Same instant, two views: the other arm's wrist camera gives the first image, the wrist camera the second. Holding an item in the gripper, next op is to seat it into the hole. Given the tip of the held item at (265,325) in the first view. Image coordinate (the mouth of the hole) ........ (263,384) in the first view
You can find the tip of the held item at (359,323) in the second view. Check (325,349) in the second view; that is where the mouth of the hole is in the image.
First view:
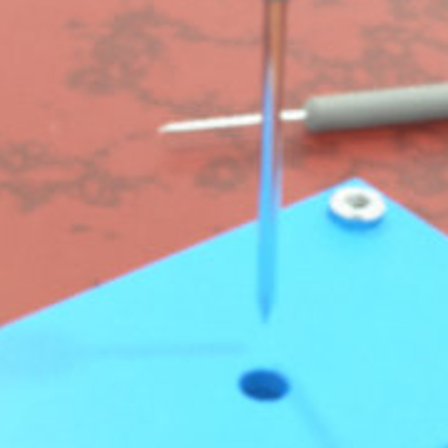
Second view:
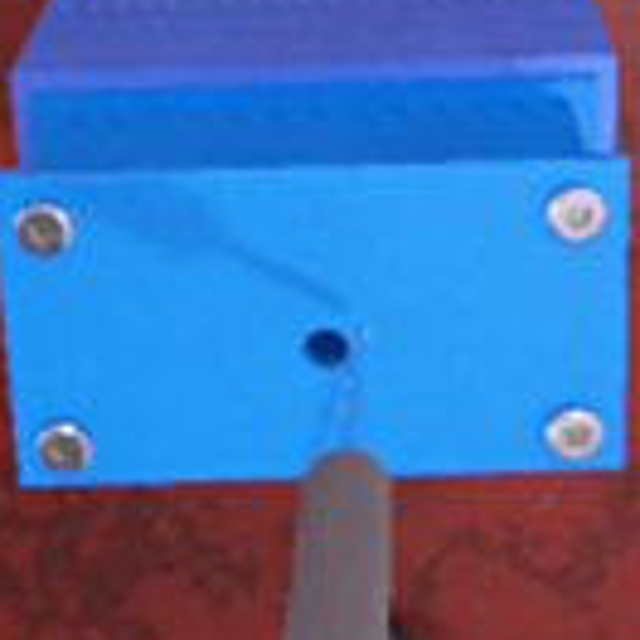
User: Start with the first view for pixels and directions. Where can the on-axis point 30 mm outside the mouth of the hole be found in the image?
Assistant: (303,104)
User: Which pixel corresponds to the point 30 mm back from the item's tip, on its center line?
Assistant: (274,33)
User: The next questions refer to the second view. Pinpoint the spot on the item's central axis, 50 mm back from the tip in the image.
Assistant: (340,577)
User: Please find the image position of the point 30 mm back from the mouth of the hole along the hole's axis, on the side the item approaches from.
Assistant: (320,512)
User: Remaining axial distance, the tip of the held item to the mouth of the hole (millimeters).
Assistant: 3 mm
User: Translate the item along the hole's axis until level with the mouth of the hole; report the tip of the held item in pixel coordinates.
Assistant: (359,312)
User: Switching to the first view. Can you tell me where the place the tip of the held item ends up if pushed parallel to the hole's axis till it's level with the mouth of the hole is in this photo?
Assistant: (262,346)
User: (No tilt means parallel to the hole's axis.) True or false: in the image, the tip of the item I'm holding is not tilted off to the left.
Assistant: True
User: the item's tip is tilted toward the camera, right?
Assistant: yes
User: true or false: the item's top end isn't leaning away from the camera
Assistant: false
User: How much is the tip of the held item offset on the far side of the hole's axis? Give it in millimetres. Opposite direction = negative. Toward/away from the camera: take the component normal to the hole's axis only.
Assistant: 6
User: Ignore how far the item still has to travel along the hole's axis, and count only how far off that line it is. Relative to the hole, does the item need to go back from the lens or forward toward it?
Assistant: Forward toward the lens, 6 mm.
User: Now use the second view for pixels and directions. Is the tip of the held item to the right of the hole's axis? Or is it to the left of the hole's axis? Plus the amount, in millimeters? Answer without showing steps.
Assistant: right, 4 mm
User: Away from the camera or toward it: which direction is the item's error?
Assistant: Toward the camera.
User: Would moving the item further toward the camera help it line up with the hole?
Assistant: No
